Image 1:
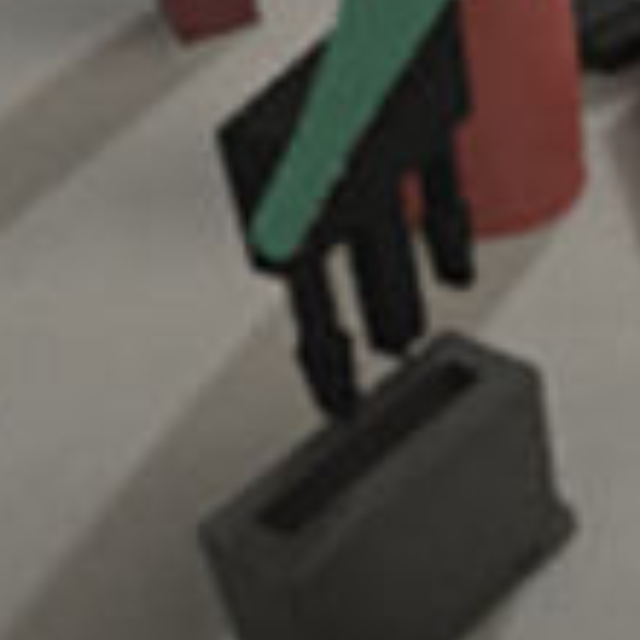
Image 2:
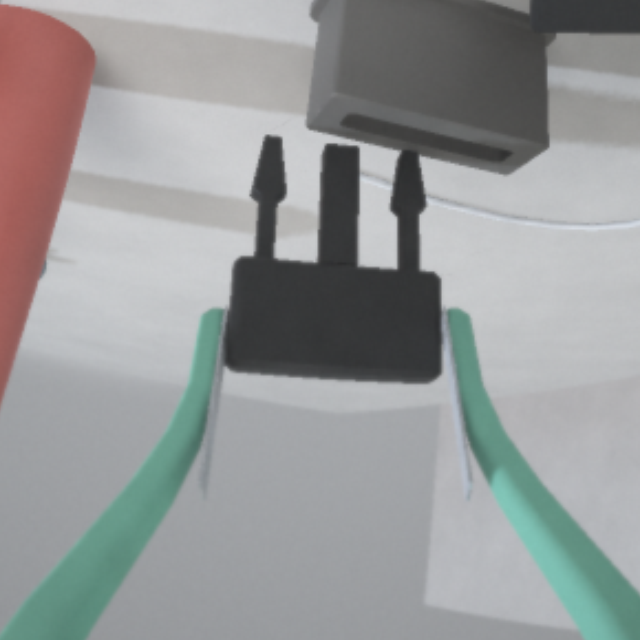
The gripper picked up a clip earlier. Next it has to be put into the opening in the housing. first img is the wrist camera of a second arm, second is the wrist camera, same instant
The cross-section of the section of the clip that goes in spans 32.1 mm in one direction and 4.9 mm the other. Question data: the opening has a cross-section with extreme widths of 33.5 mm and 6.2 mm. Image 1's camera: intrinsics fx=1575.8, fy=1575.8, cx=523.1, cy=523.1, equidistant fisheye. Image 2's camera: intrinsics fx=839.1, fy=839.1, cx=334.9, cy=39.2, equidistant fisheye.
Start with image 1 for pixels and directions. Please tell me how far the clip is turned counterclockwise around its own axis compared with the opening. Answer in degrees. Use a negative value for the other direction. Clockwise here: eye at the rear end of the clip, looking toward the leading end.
9
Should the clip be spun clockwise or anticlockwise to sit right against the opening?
clockwise
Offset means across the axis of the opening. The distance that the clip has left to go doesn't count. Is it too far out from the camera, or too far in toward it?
Too far out from the camera, 15.3 mm.
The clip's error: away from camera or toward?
Away from the camera.
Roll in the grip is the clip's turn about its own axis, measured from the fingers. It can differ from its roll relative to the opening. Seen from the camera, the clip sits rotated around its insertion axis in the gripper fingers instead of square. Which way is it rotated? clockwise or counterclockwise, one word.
clockwise
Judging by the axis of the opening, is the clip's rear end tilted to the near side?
yes
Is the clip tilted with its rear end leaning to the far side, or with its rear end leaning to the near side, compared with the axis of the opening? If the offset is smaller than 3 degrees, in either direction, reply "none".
near side
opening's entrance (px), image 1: (372, 444)
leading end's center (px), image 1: (399, 342)
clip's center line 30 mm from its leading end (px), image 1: (359, 142)
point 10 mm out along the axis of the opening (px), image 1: (356, 377)
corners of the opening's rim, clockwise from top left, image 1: (250, 519), (448, 357), (486, 374), (287, 540)
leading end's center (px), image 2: (340, 149)
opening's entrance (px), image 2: (428, 139)
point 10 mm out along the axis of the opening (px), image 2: (425, 189)
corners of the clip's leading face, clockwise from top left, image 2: (264, 134), (419, 151), (412, 162), (261, 146)
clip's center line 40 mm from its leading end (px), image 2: (334, 361)
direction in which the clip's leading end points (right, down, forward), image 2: [0.03, -0.83, 0.56]
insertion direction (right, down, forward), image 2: [0.10, -0.85, 0.52]
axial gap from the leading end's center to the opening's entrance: 2.0 mm
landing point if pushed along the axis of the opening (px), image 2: (341, 139)
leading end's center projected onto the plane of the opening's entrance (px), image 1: (402, 355)
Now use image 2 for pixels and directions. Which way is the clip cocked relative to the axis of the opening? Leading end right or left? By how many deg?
left, 4 degrees
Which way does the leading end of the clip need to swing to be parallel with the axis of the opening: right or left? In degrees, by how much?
right, 4 degrees
